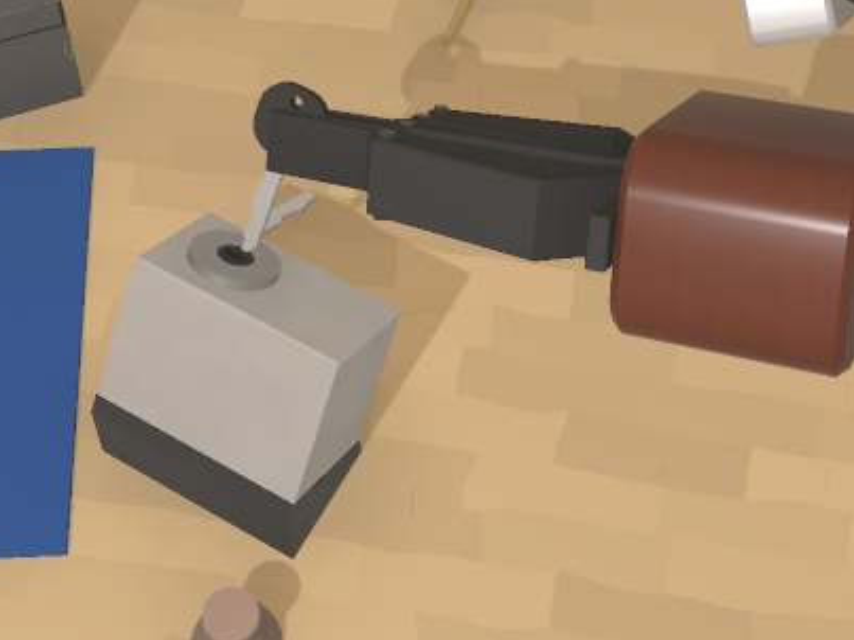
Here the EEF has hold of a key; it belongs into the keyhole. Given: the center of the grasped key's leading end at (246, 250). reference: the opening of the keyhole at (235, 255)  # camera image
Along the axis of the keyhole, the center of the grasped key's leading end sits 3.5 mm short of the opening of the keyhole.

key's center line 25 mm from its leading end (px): (270, 180)
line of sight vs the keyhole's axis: 60°
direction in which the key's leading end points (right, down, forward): [-0.33, 0.91, 0.26]
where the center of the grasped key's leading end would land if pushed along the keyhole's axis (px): (243, 259)
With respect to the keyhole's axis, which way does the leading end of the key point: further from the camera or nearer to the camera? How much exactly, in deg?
6° nearer
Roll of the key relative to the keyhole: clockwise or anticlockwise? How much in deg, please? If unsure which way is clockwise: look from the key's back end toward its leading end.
Unclear from this view: somewhere between 16° clockwise and 34° anticlockwise. I'd look again from closer, or from another side.
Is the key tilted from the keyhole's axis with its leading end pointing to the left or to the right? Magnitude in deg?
3° left
